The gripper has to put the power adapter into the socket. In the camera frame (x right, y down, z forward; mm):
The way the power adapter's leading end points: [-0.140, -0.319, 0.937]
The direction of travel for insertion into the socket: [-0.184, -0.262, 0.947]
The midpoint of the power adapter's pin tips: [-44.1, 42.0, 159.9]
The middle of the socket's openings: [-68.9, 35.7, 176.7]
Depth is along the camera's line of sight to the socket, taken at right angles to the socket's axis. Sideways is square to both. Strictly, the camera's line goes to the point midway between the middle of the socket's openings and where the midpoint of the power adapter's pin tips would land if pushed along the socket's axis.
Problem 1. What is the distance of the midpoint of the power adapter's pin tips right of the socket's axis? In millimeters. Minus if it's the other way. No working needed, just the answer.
20.4
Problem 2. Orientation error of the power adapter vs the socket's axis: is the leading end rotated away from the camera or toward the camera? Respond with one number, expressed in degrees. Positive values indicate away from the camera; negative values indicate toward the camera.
-4
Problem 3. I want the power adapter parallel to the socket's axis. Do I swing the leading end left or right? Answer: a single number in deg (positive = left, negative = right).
1
